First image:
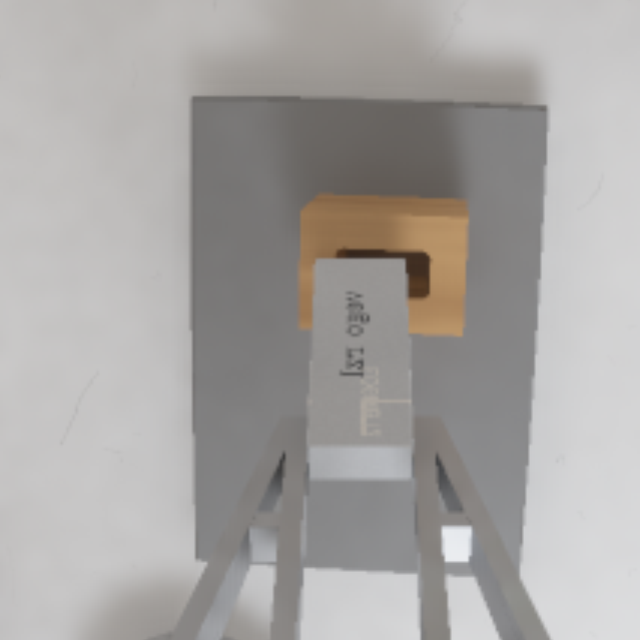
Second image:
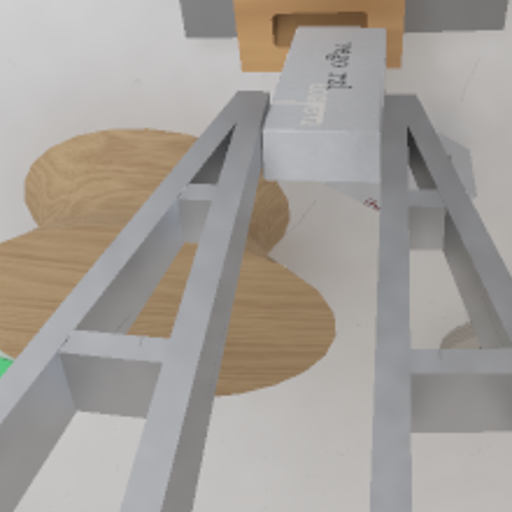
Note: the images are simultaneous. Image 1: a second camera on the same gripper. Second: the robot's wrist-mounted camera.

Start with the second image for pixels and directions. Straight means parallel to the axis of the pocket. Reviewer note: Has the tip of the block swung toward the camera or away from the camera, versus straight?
The tip has swung 28° away from the camera.
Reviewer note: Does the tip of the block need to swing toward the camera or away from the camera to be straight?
The tip needs to swing 28° toward the camera.
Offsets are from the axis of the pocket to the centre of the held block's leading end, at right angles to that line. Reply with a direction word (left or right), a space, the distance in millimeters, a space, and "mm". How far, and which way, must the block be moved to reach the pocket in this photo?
left 3.2 mm
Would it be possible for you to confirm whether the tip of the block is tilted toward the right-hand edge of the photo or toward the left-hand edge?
It is tilted toward the right-hand edge.
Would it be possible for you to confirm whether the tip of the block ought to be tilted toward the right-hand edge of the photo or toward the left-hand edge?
It ought to be tilted toward the left-hand edge.
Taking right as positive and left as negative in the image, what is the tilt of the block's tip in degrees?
5°
